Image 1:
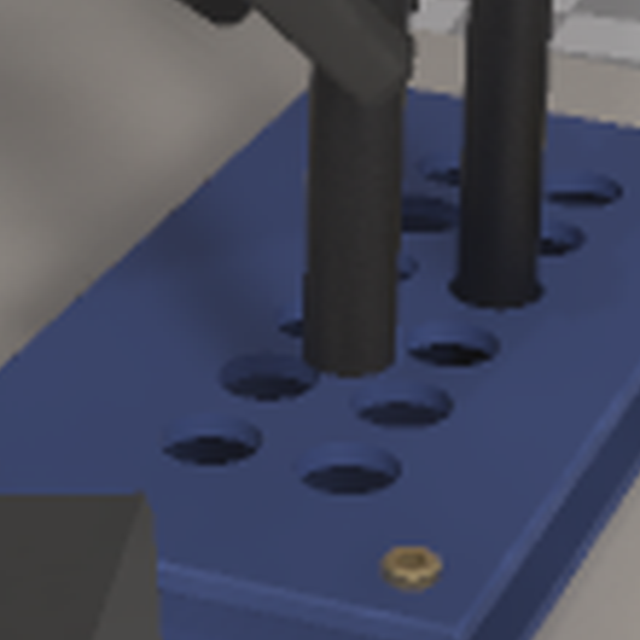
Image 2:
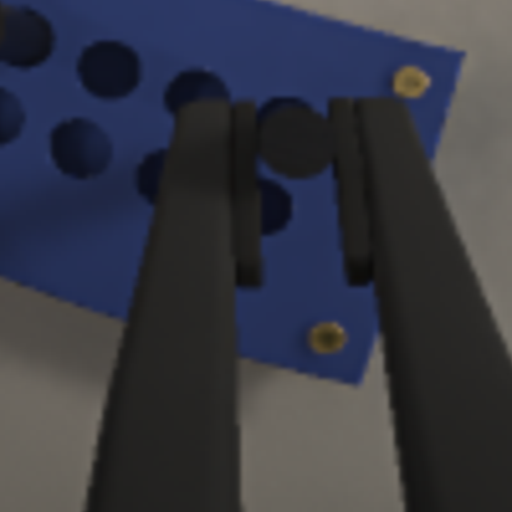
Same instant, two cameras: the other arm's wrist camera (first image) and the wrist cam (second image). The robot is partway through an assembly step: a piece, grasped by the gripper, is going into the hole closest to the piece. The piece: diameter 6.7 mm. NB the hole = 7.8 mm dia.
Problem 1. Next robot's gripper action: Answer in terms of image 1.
It's lined up and straight, so guide it straight in.

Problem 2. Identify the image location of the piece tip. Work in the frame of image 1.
[348, 355]

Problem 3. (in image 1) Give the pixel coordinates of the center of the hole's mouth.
[348, 468]

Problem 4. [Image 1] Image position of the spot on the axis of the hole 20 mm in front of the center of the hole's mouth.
[356, 216]

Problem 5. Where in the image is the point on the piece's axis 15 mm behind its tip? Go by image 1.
[355, 163]

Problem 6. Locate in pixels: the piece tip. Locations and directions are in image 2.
[288, 130]

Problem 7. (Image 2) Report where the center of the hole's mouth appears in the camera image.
[286, 126]

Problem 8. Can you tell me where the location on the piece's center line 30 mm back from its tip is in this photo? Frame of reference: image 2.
[295, 139]

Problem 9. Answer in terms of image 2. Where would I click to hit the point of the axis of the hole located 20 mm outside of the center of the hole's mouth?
[290, 131]

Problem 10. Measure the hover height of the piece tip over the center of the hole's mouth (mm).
9.1 mm

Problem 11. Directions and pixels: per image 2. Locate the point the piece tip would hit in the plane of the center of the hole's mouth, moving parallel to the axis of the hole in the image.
[287, 128]

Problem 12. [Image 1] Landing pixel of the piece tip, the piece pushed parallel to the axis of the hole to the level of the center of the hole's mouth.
[344, 468]
